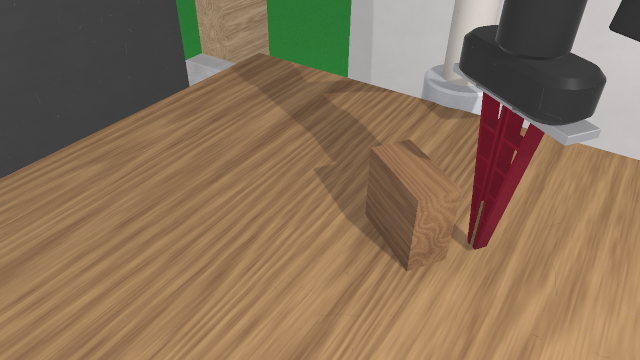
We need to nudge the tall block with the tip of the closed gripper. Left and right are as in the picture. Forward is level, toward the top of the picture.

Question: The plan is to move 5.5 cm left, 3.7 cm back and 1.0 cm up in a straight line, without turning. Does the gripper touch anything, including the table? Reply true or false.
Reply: true
